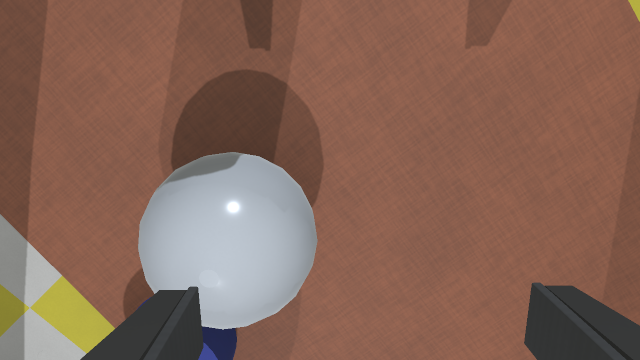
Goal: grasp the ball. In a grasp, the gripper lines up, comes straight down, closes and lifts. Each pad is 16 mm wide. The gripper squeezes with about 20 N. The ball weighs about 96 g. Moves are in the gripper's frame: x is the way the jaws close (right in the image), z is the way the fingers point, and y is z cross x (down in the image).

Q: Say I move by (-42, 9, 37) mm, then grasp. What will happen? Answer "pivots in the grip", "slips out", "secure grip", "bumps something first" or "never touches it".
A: slips out
